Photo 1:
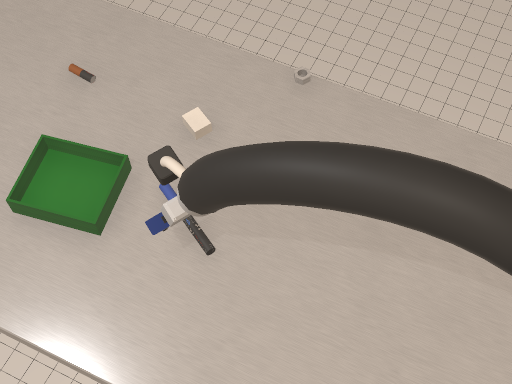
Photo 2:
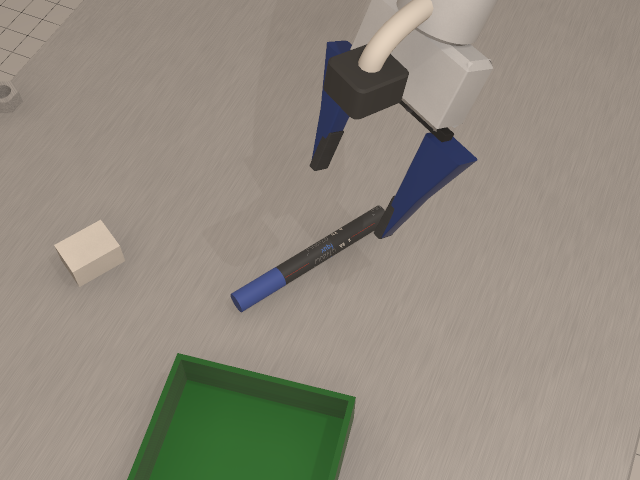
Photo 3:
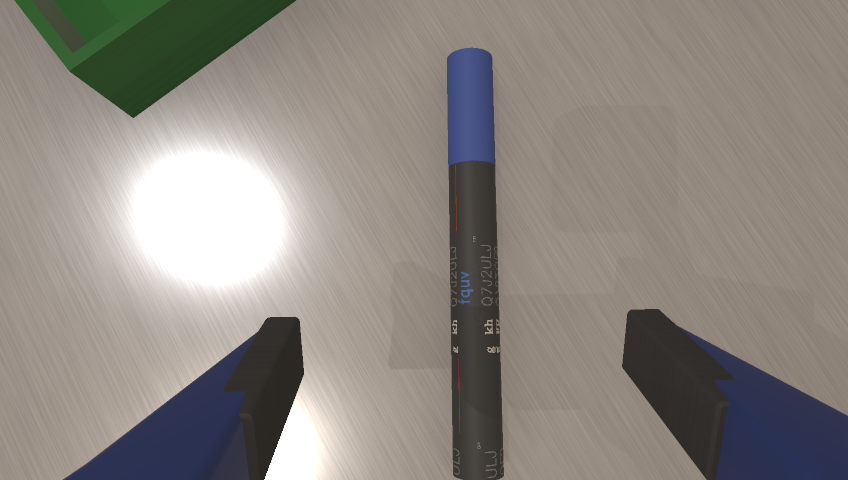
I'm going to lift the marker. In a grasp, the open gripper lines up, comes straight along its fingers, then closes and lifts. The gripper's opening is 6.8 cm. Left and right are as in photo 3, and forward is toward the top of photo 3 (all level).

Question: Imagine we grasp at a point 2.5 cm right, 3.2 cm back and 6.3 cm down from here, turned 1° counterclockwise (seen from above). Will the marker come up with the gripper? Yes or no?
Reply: Yes
